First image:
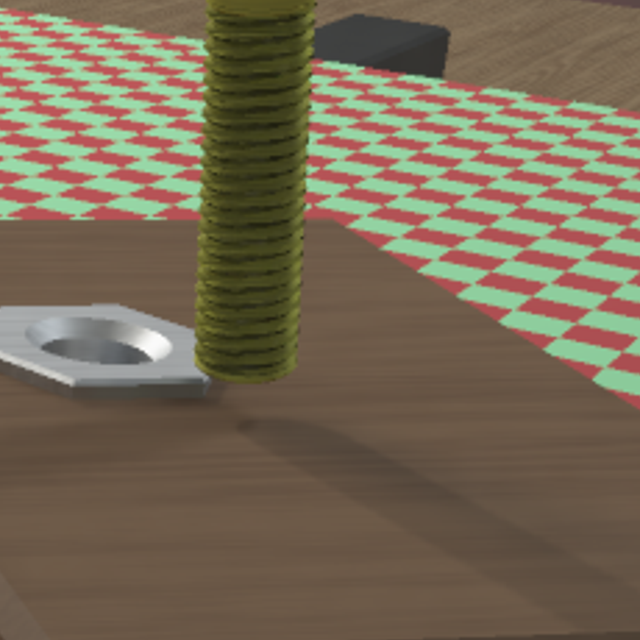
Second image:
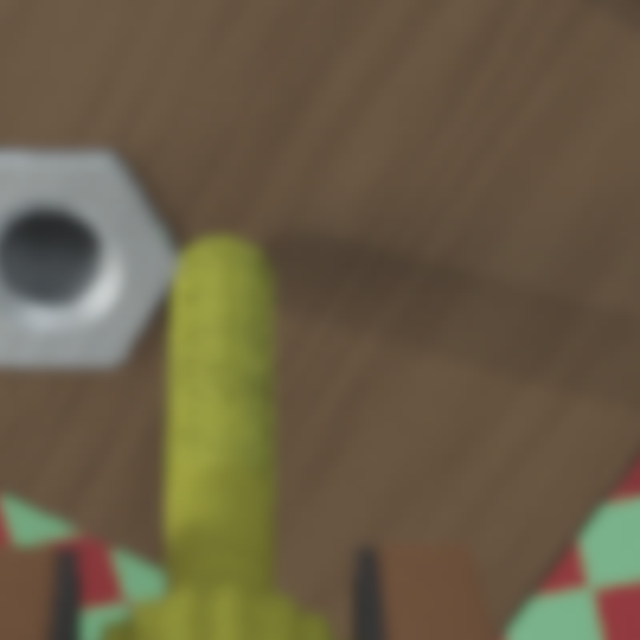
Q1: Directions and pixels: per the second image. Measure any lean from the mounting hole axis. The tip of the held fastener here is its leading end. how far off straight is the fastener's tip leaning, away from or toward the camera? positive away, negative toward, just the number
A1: -9°

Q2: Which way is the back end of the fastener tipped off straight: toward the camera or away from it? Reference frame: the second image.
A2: The back end is tipped away from the camera.

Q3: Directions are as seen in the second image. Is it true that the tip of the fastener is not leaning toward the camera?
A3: No

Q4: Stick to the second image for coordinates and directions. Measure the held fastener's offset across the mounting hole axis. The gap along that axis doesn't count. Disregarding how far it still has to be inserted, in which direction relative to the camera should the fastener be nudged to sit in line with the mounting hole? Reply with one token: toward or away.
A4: away

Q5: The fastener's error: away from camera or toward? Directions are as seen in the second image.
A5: Toward the camera.

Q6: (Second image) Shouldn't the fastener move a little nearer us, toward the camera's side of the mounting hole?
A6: No

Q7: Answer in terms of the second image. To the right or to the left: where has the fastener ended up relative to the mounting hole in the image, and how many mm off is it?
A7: To the right, 14 mm
